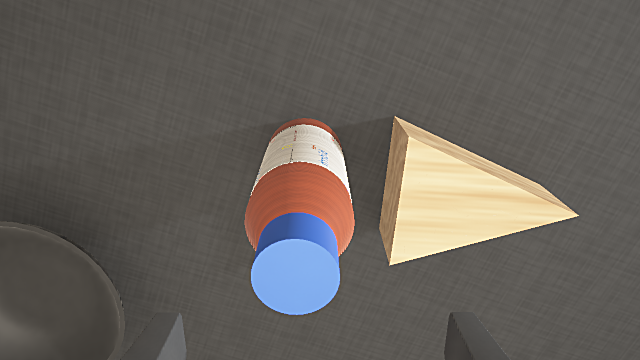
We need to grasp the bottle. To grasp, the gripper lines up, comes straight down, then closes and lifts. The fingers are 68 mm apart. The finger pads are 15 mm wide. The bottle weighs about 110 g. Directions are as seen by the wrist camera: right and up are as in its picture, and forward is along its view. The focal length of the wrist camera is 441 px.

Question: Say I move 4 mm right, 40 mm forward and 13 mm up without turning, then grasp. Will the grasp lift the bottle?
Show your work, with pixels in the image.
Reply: Open fingertips: [230, 257] and [425, 257]
Their height above the table: 108 mm
Way in: clear.
The fingers overlap it by 16 mm from their tips.
Width at the pads: 28 mm
Once gripped, the pads press on it about 5° from head-on.
Weight: about 110 g
Center of mass: [302, 191], 2 mm horizontally from the middle of where it's gripped
The pads can hold that.
Answer: Yes

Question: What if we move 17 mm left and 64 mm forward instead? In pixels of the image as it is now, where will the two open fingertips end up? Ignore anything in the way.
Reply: [190, 278] and [358, 278]

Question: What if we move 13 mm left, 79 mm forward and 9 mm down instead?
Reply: [210, 291] and [365, 291]
